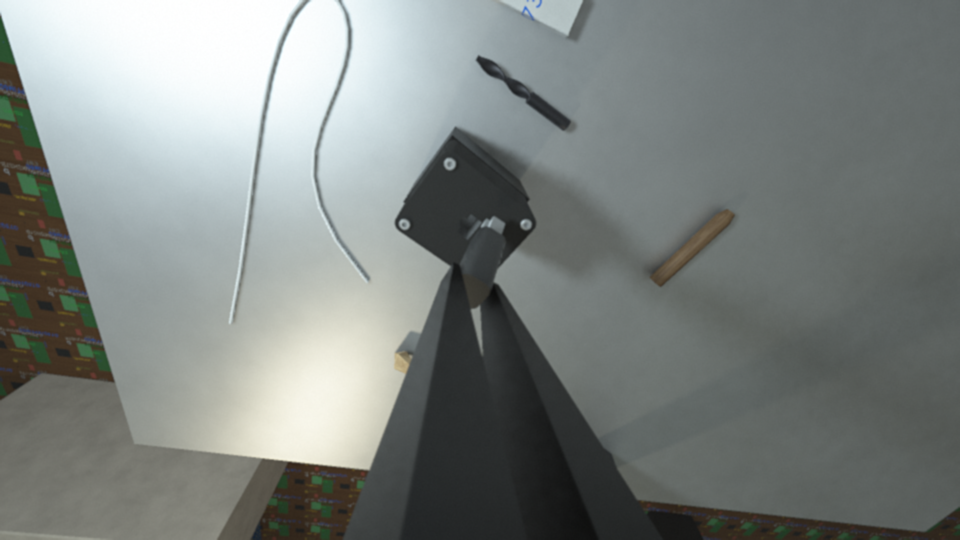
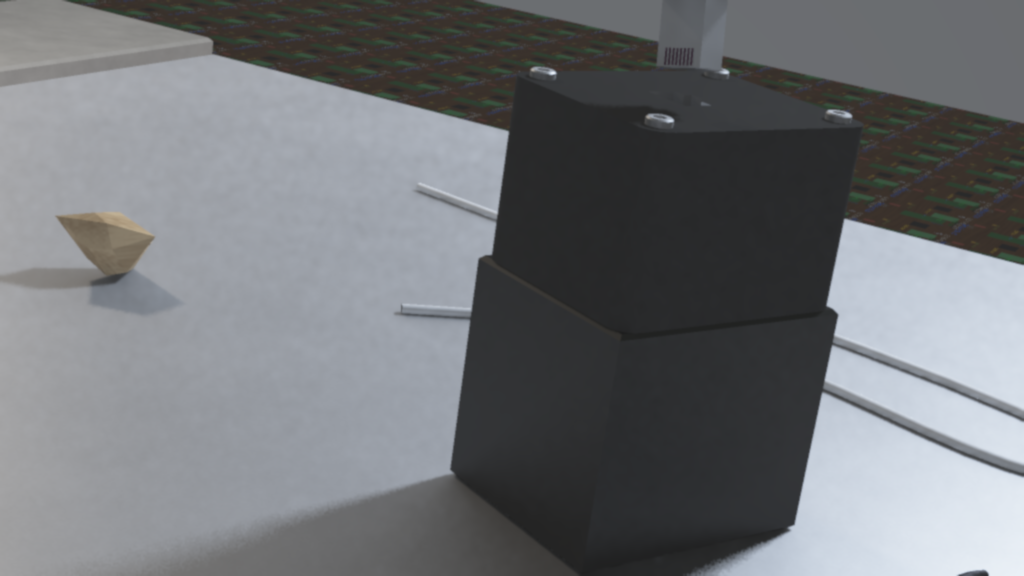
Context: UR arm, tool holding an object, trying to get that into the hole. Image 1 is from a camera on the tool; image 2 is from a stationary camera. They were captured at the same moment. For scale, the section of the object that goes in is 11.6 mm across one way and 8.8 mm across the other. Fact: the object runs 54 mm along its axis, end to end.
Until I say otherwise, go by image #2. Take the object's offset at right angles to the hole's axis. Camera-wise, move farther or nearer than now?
Farther
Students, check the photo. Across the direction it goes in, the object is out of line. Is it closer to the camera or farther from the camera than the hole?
Closer
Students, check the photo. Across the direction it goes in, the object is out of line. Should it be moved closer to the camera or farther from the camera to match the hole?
Farther
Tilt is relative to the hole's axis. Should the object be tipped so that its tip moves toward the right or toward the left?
Its tip should move toward the left.
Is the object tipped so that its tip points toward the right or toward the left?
Its tip points toward the right.
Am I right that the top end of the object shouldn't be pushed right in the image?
No
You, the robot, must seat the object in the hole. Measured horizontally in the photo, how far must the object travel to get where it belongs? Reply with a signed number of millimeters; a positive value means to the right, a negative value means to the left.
-0.8 mm
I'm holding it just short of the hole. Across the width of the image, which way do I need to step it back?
To the left.
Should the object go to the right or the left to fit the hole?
It should go to the left.
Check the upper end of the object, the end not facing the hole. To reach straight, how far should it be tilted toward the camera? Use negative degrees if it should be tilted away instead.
14°
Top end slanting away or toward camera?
away
